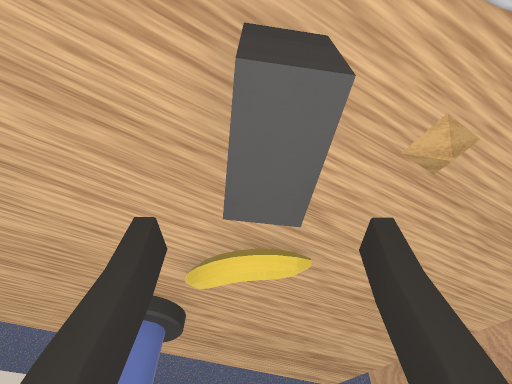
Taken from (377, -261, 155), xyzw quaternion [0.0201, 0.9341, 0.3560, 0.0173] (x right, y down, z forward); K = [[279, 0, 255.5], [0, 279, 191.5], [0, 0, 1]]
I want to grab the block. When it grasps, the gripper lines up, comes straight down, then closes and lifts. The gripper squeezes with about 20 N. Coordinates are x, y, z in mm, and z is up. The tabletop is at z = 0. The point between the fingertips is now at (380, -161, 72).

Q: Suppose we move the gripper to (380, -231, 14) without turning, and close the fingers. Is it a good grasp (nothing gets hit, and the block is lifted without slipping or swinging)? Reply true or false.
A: true

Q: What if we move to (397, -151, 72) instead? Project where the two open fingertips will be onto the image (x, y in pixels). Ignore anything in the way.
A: (134, 248) and (324, 249)

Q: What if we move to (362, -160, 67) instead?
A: (202, 226) and (400, 227)

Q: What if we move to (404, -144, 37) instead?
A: (146, 208) and (302, 208)
